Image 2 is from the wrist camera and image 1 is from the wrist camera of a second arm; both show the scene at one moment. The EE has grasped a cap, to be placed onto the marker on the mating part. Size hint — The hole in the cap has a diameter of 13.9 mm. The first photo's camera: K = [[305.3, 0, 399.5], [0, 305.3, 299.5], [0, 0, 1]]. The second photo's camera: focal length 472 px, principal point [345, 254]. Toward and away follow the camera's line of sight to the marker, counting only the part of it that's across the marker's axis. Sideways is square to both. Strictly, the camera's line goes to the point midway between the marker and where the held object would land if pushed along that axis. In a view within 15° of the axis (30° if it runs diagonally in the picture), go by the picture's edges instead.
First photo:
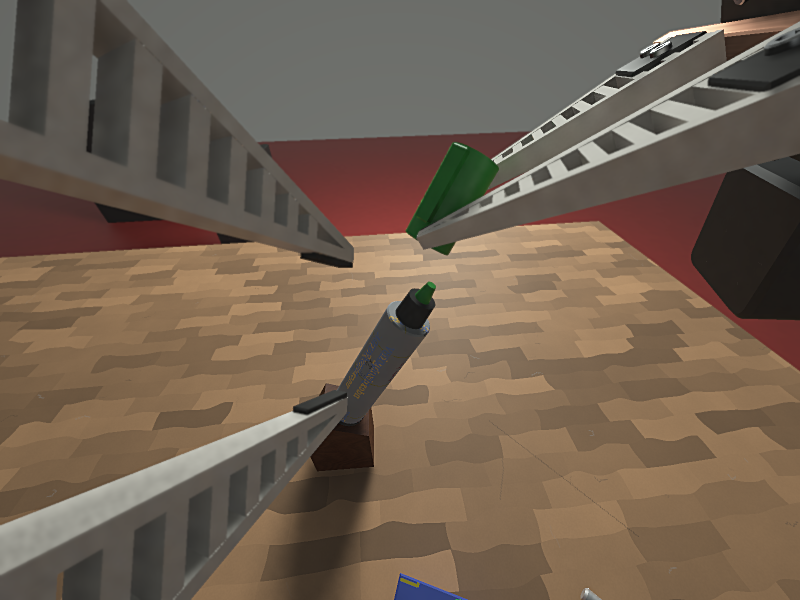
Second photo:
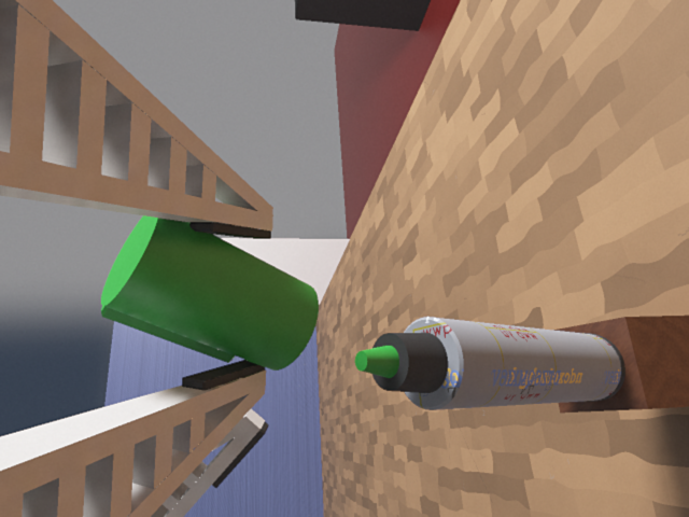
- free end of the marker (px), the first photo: [431, 284]
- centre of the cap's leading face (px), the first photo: [426, 243]
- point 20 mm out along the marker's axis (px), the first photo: [461, 241]
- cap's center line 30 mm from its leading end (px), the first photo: [471, 163]
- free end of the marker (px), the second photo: [361, 360]
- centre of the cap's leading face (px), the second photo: [290, 326]
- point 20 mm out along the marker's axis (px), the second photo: [268, 358]
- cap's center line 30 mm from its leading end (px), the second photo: [144, 260]
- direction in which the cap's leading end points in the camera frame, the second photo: [0.73, 0.44, 0.53]
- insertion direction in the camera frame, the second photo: [0.79, 0.15, 0.59]
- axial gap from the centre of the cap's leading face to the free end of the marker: 11.2 mm
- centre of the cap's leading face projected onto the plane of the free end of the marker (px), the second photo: [336, 329]
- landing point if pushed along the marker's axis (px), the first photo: [412, 267]

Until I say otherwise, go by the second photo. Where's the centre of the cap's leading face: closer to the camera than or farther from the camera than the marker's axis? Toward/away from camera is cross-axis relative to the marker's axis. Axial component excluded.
farther

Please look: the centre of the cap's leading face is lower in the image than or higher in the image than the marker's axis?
higher
